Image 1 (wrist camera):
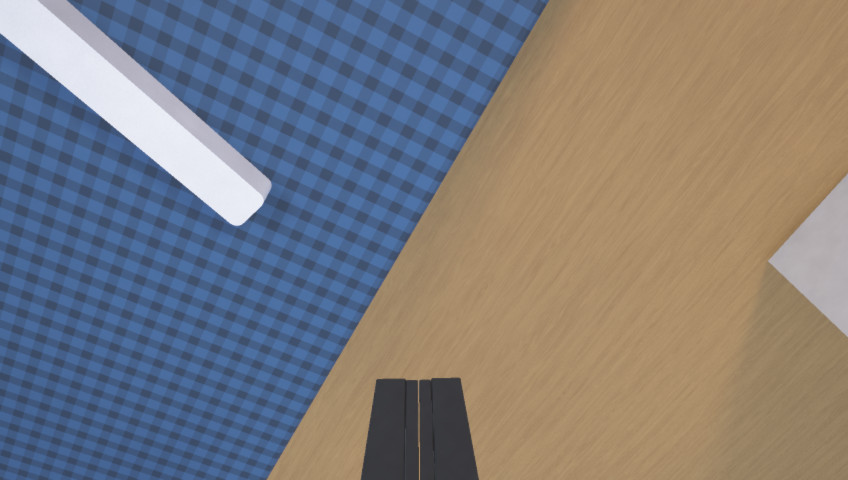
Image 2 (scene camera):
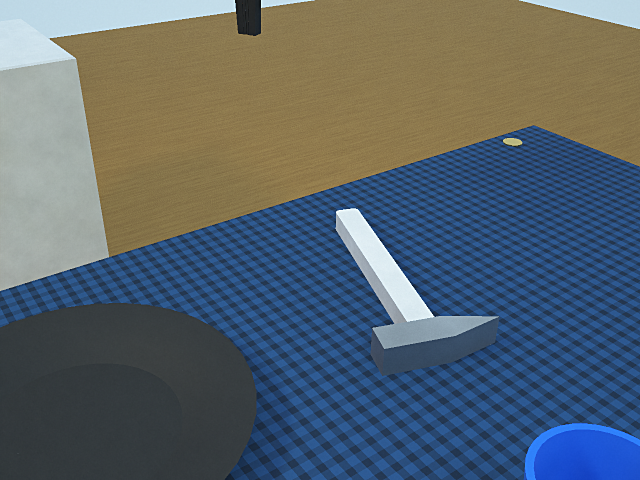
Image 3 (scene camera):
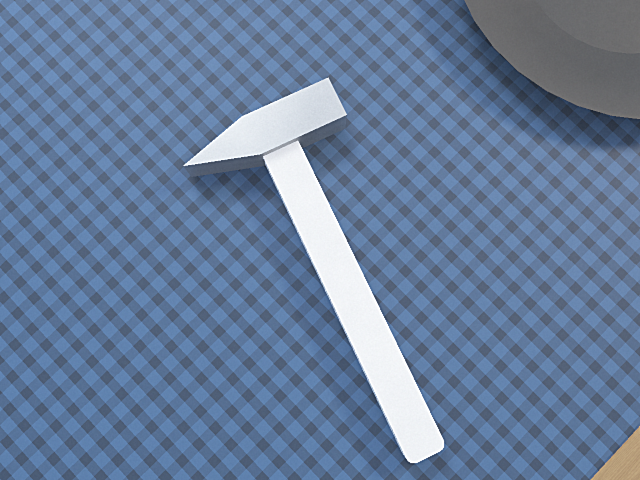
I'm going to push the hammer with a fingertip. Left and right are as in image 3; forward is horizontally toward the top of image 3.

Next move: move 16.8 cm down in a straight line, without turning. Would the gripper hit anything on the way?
No.
